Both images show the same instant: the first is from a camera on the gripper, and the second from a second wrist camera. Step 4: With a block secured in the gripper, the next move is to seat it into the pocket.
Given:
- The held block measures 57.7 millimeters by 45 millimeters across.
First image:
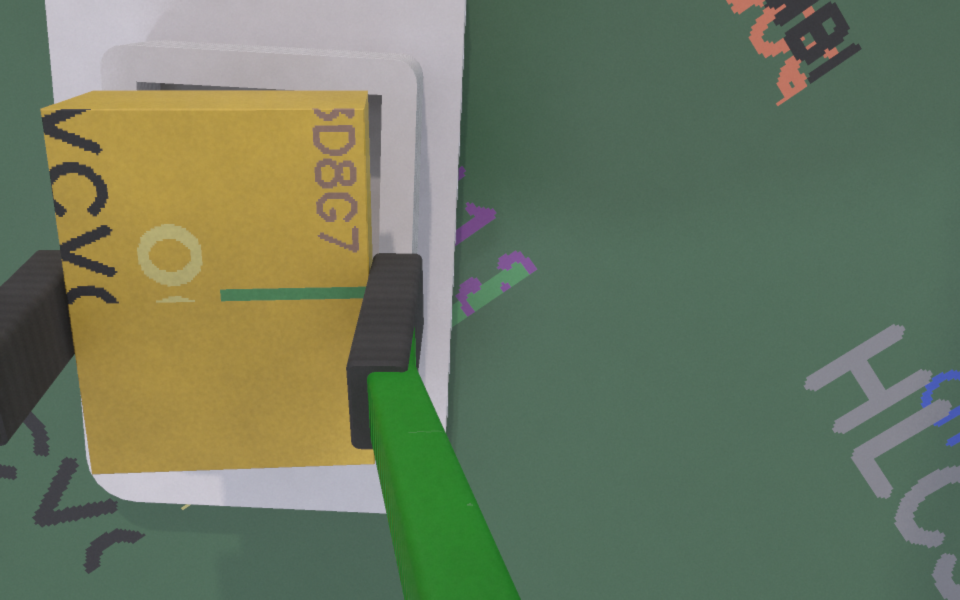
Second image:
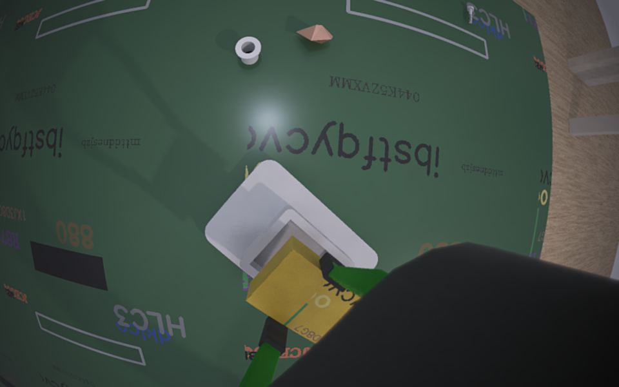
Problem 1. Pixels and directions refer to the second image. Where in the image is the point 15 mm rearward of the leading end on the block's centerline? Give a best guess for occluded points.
[305, 294]

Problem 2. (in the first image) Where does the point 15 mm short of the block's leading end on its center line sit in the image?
[231, 282]

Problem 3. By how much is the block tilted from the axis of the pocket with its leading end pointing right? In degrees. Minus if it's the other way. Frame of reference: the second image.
5

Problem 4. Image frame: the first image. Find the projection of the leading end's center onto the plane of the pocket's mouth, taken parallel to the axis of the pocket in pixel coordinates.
[272, 225]

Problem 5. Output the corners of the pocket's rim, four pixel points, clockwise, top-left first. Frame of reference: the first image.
[136, 81], [381, 94], [376, 381], [154, 370]

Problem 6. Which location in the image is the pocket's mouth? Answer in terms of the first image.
[262, 239]

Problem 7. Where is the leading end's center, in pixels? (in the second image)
[303, 283]

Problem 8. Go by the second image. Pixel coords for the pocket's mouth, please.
[298, 266]

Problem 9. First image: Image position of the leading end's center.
[244, 256]

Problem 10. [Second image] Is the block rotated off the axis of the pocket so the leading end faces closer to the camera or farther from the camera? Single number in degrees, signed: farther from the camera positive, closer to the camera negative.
-3

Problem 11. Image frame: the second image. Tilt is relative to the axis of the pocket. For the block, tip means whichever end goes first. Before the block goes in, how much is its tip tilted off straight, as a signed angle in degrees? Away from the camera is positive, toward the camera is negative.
-3°

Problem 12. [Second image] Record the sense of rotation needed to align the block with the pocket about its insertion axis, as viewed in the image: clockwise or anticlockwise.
clockwise

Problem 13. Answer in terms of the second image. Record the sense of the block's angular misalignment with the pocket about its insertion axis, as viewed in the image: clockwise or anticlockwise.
anticlockwise

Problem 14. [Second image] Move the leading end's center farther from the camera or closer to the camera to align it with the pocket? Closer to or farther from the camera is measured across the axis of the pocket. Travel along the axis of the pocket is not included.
closer

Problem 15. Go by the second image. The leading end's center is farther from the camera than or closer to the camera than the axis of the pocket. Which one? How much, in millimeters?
3.6 mm farther

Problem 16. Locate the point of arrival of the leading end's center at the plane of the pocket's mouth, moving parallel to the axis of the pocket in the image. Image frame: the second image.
[299, 270]

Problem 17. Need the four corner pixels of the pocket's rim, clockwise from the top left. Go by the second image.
[290, 219], [346, 267], [306, 307], [249, 264]

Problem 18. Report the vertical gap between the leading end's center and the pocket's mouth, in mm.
23.0
